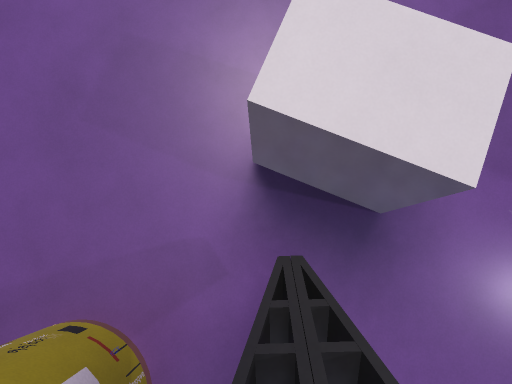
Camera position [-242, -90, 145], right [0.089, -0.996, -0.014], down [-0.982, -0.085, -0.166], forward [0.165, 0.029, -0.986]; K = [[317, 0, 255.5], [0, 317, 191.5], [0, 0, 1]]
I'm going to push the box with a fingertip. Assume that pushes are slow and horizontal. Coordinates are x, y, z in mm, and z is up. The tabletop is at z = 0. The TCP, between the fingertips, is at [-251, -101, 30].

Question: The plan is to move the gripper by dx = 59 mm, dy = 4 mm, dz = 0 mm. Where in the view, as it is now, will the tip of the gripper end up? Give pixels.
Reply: [290, 115]

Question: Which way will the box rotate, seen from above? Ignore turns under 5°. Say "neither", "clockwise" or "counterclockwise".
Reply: clockwise
